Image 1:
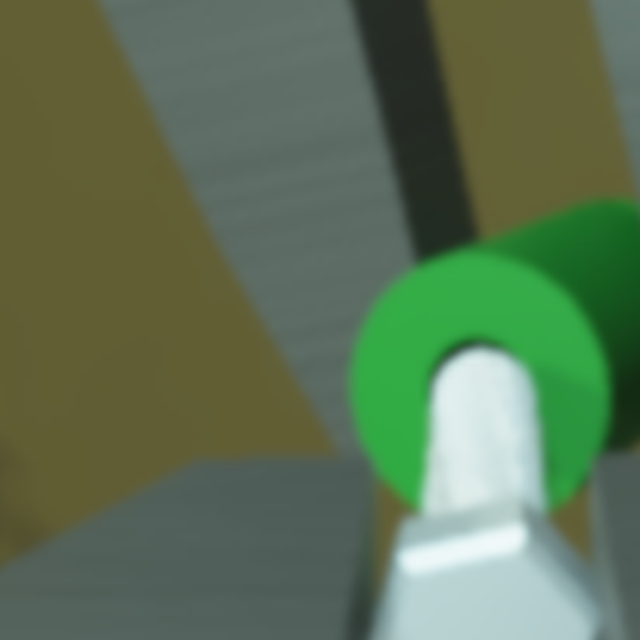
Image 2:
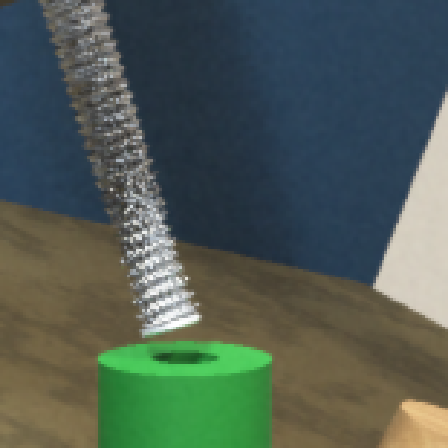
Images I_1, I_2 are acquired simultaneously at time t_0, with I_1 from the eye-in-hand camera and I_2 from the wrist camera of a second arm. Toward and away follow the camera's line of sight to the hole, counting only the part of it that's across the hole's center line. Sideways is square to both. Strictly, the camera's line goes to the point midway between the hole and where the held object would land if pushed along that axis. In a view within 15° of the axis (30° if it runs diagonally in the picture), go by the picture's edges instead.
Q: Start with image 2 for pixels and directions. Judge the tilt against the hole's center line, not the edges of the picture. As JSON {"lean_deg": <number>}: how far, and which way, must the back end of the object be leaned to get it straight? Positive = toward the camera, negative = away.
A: {"lean_deg": 7}
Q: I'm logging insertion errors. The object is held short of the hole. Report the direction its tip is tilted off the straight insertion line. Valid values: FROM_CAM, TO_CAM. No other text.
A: TO_CAM
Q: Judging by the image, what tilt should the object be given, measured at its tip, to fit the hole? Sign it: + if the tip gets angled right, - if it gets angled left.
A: -17°
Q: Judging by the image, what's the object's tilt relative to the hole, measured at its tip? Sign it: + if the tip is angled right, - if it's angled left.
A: 17°
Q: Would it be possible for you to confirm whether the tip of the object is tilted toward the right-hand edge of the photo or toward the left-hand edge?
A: It is tilted toward the right-hand edge.
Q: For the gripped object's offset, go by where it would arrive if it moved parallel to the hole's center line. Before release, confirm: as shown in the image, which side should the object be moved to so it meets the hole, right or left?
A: Right
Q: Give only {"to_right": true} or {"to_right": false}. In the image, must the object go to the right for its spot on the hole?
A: {"to_right": true}
